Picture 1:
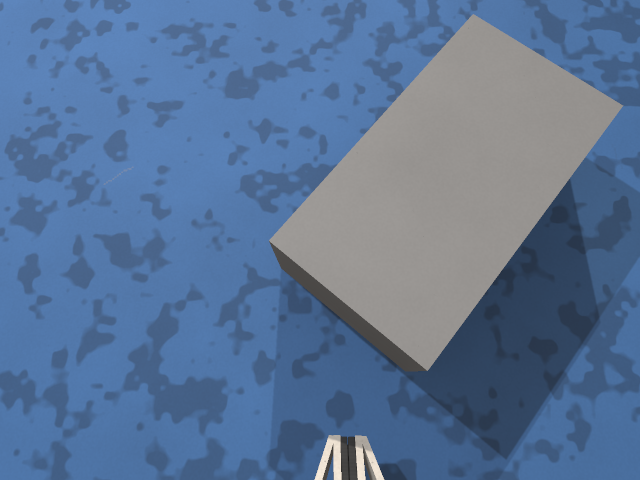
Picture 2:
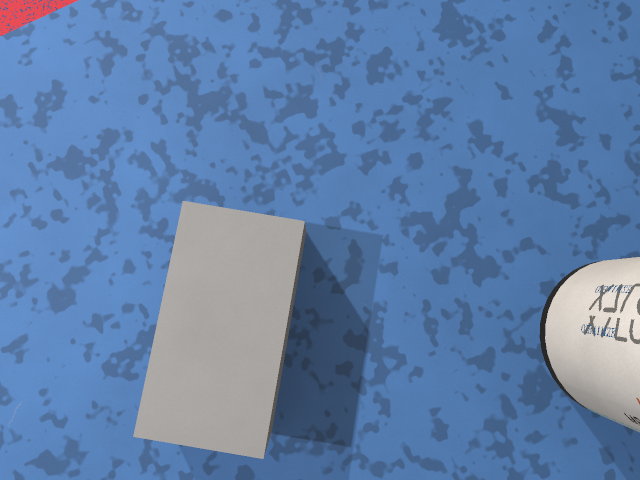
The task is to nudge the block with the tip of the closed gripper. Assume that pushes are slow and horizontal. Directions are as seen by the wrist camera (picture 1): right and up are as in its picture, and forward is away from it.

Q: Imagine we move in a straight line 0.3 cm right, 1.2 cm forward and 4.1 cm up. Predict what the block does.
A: It slides, and turns clockwise by about 5° (seen from above).
